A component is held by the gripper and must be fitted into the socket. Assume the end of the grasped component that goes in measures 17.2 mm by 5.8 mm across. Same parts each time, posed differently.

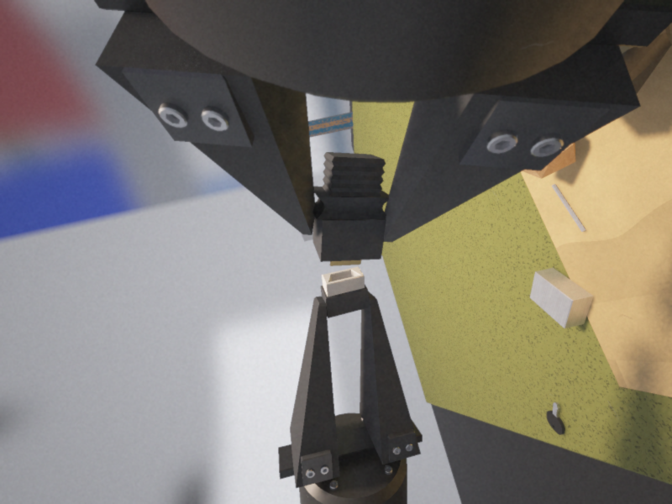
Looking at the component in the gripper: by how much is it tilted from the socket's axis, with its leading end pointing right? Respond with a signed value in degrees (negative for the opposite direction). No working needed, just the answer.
-8
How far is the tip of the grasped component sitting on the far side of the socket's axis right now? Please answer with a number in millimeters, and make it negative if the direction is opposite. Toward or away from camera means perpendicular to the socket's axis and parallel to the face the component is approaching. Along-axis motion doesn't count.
-5.5
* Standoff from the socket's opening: 11.9 mm

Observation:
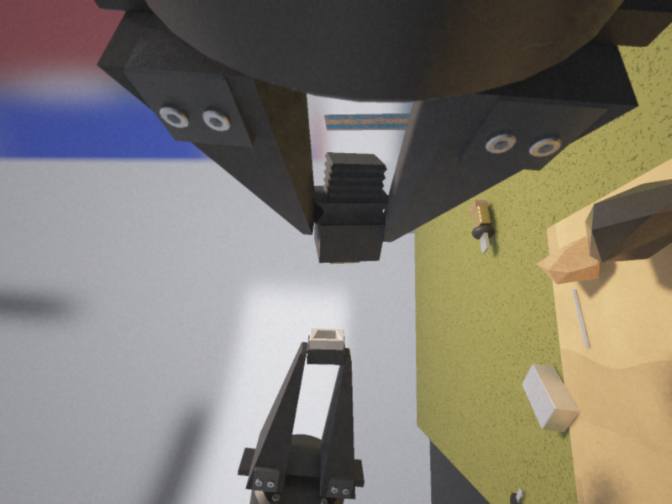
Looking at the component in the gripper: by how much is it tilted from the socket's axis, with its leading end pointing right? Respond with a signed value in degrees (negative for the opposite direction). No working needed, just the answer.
0
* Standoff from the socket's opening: 61.3 mm

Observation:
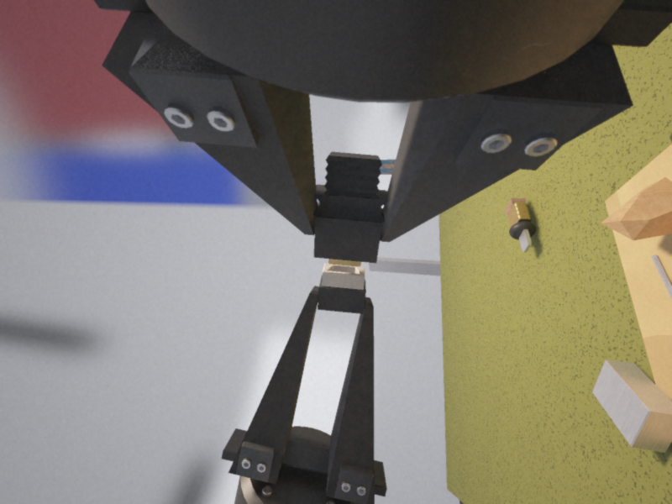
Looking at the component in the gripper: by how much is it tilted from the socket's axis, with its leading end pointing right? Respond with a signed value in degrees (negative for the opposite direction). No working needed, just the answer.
0
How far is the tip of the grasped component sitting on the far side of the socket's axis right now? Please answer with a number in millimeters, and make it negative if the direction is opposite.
0.0
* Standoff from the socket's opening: 3.6 mm

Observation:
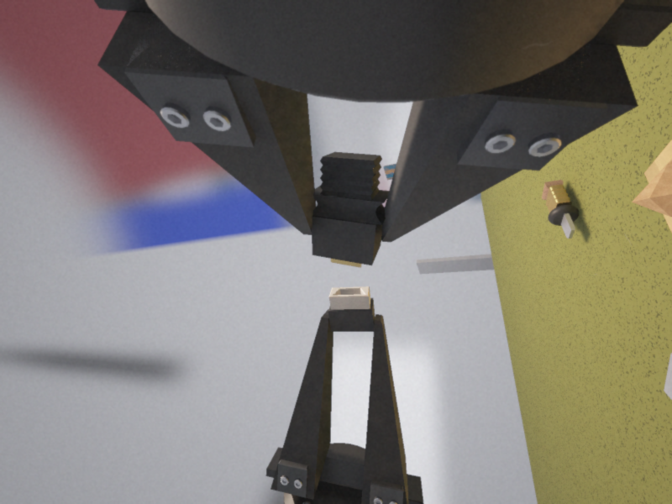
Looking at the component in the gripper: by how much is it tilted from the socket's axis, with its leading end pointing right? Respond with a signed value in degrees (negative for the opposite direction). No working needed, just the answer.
-9
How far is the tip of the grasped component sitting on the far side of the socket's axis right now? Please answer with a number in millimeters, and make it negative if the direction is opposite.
-3.6
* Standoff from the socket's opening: 20.1 mm

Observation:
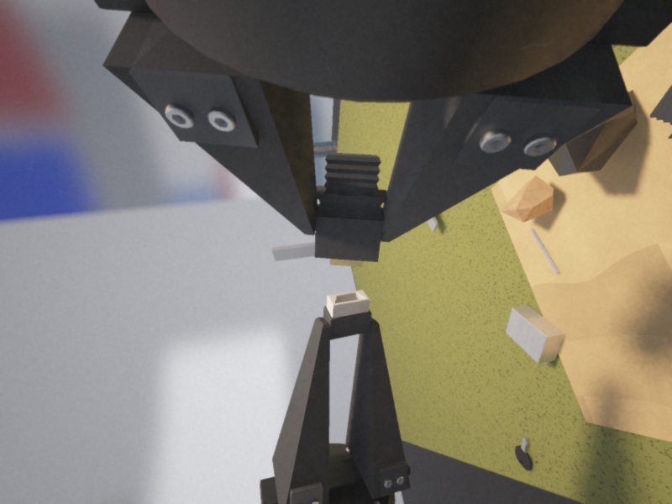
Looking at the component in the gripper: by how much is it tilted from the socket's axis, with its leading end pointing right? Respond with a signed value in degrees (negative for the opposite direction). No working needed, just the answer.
1
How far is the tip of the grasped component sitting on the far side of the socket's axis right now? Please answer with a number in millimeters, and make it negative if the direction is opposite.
-2.7
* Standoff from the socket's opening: 23.4 mm

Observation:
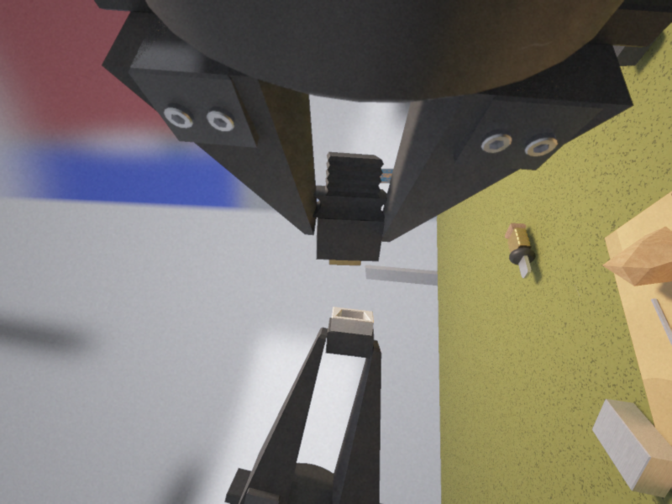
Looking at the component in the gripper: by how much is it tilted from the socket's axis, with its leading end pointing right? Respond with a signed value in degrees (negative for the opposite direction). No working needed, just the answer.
1
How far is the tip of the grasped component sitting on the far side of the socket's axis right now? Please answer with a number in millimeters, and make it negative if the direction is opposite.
7.7
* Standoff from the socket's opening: 26.6 mm

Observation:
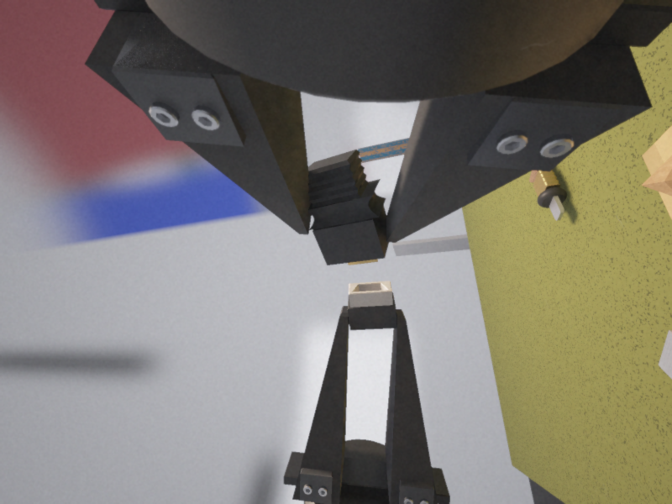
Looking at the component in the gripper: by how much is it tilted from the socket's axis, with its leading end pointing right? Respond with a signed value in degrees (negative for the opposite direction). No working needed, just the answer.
12
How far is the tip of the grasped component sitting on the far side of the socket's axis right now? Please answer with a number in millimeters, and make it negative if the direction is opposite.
7.4
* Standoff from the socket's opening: 12.3 mm

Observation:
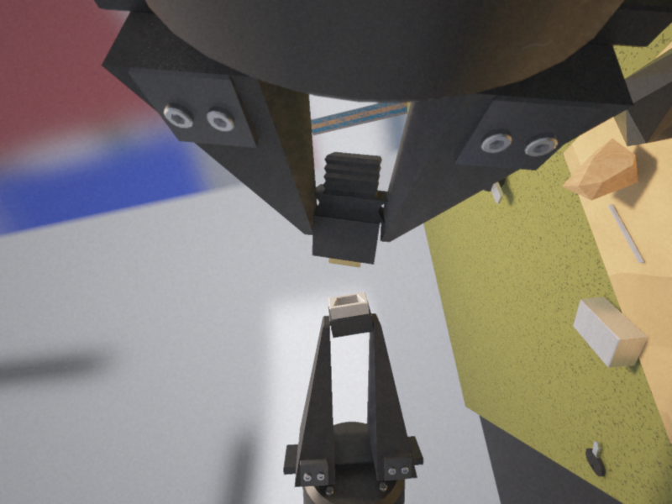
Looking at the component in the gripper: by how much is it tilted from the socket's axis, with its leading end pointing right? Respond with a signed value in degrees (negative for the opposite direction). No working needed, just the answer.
-11
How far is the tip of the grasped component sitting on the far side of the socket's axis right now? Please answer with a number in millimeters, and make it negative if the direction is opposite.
-2.0
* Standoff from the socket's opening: 28.4 mm
